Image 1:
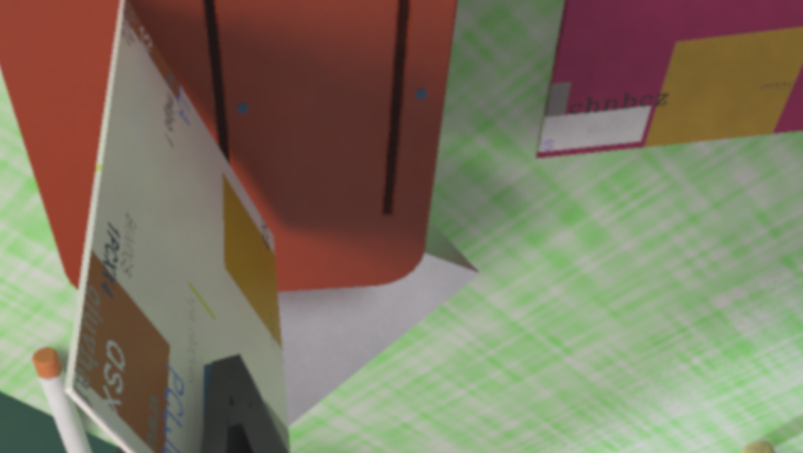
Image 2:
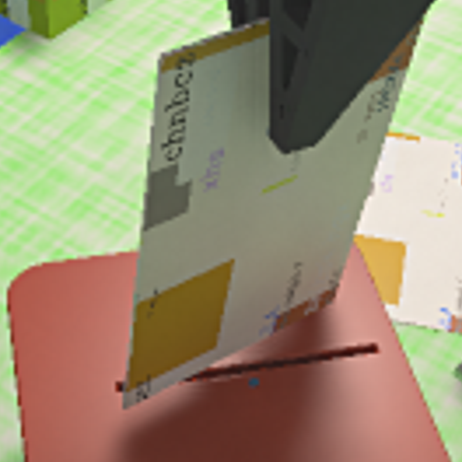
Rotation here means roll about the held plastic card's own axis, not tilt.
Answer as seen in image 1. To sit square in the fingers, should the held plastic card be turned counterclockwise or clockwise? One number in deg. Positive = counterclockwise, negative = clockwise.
-7.2
